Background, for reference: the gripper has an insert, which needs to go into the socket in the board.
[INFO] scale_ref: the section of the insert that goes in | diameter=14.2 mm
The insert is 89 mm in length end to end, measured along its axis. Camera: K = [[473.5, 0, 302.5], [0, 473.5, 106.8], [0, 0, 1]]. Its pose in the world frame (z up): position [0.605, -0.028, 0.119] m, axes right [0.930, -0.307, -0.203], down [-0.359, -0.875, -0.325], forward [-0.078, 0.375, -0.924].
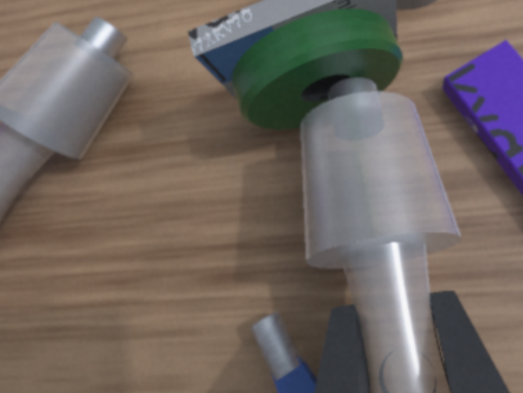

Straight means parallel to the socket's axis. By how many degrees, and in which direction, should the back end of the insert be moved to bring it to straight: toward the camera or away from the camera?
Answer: 7°, away from the camera
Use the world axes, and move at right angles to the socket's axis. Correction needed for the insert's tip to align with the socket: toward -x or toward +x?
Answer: -x
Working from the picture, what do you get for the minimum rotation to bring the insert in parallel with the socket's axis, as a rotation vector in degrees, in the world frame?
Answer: [7, 0, 10]
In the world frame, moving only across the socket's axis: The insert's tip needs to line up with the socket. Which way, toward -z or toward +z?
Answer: +z
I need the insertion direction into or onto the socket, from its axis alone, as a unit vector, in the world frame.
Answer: [0.00, 1.00, 0.00]
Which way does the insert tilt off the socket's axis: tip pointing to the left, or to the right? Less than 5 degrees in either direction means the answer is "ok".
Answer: Right
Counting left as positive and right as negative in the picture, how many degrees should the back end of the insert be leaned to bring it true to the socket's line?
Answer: -10°
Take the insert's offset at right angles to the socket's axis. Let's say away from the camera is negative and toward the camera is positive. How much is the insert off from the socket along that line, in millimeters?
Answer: -4.3 mm
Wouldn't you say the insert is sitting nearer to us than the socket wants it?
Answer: No
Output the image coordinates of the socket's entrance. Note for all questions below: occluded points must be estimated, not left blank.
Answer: x=326, y=88
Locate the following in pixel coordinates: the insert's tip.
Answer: x=351, y=89
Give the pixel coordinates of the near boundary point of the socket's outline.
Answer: x=322, y=78
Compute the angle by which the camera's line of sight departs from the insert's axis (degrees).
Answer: 61
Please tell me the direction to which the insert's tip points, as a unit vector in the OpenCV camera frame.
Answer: [-0.12, -0.88, 0.46]
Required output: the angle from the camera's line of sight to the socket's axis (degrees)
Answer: 67
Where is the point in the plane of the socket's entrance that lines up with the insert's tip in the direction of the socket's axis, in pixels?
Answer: x=350, y=85
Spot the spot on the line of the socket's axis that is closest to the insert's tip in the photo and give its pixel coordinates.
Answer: x=328, y=92
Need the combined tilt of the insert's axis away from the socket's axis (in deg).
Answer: 12
